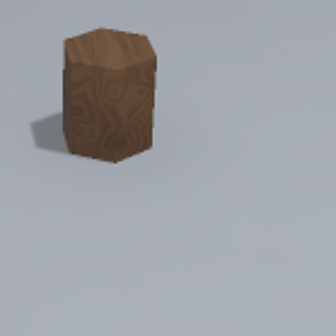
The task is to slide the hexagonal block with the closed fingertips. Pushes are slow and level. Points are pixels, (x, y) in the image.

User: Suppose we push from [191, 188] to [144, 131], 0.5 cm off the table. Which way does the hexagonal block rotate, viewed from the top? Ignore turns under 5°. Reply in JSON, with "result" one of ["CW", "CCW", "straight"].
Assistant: {"result": "CCW"}
